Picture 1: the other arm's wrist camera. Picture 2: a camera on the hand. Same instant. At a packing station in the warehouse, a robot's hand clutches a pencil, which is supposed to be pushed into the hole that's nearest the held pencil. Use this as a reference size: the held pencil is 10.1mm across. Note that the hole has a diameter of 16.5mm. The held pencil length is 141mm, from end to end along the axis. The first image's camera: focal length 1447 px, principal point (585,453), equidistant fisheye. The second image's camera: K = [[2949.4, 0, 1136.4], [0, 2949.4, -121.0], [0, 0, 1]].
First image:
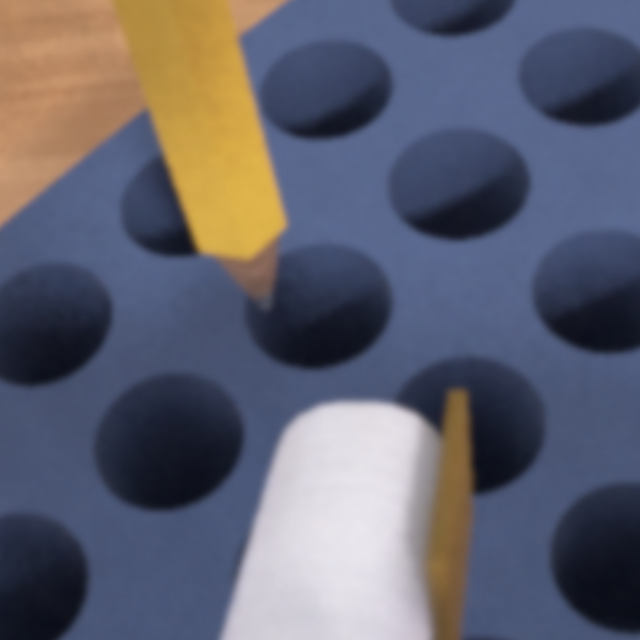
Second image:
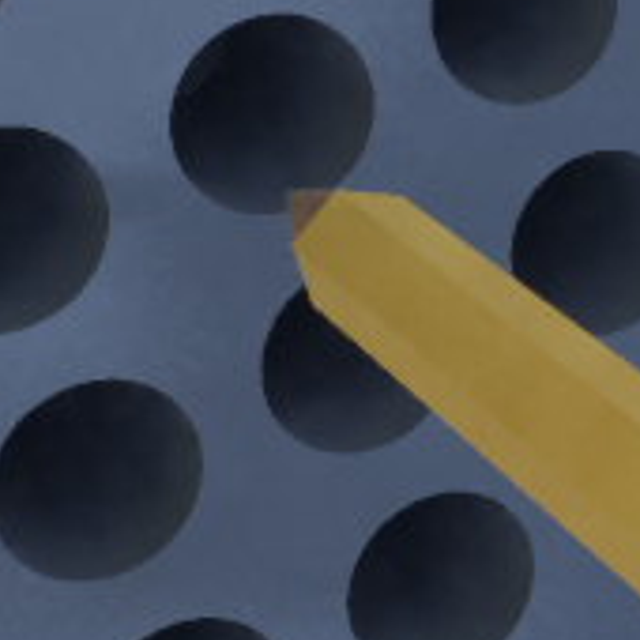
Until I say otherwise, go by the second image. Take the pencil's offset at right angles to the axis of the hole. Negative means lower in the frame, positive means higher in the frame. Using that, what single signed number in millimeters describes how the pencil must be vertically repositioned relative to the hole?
+5.6 mm
